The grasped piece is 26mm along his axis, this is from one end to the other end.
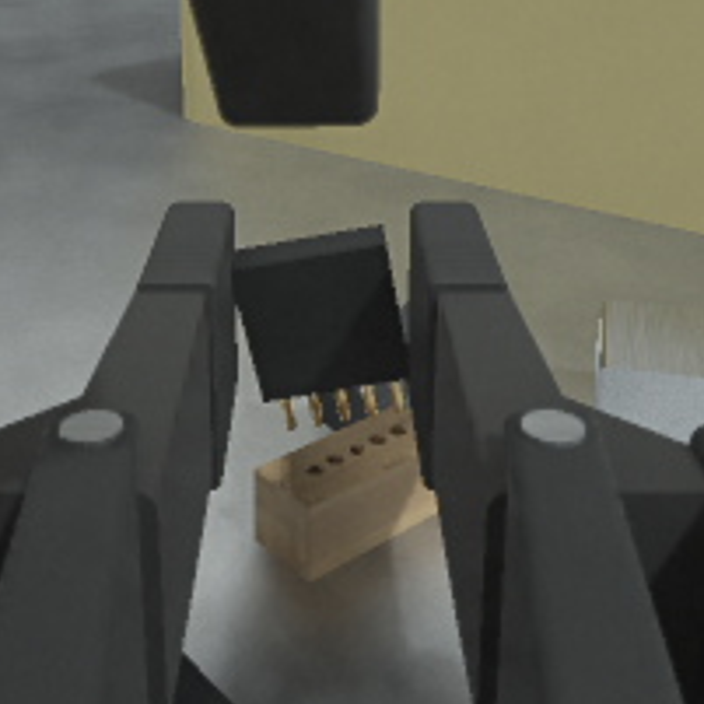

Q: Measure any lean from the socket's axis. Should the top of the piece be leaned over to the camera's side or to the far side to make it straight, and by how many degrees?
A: To the far side, 10 degrees.
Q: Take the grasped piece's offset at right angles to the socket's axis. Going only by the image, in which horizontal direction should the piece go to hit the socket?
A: Rightward
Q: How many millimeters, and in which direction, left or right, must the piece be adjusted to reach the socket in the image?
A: 1.5 mm, right
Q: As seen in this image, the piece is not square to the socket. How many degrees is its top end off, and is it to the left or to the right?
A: 10 degrees, to the left
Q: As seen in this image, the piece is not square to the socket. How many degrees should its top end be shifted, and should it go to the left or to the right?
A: 10 degrees, to the right
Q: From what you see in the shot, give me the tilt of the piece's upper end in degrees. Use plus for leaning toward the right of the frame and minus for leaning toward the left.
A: -10°
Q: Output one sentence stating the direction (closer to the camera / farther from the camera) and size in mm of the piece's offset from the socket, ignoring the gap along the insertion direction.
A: The piece is 3.0 mm farther from the camera.
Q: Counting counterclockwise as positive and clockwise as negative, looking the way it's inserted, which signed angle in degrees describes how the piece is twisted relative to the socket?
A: -41°
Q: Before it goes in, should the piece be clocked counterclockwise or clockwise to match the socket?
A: counterclockwise
